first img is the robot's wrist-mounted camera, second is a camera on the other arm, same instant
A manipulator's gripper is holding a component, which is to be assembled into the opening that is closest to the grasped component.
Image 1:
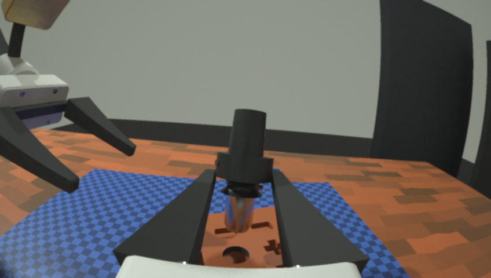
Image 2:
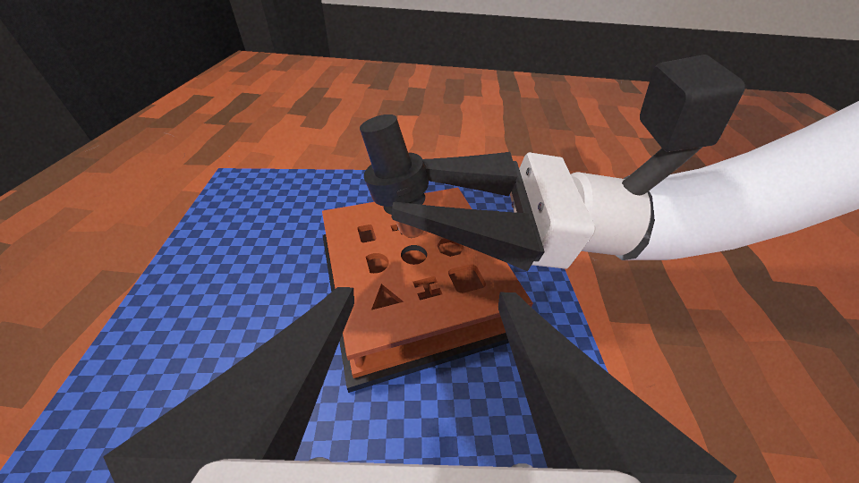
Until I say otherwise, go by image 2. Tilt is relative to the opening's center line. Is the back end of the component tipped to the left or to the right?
left
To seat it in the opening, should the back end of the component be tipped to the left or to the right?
right
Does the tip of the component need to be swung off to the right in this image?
No.
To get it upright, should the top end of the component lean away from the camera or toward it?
toward
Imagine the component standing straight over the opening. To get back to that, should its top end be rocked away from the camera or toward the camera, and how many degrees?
Toward the camera, 4 degrees.
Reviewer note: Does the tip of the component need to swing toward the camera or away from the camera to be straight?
The tip needs to swing 4° away from the camera.
